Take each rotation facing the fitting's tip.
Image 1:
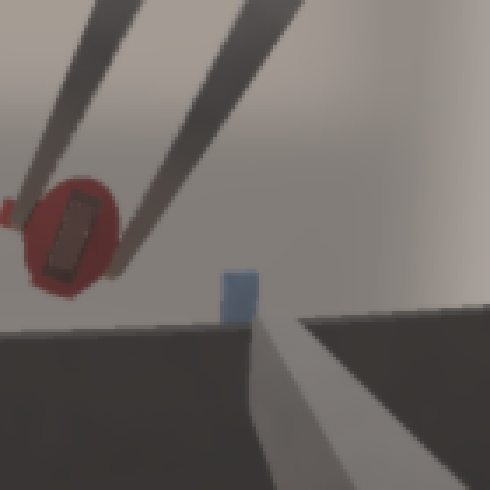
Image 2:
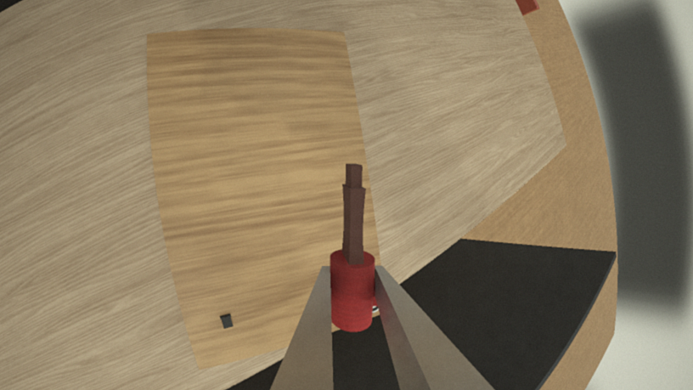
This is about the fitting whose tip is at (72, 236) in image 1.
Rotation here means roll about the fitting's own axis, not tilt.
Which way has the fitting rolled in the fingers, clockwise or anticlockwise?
anticlockwise
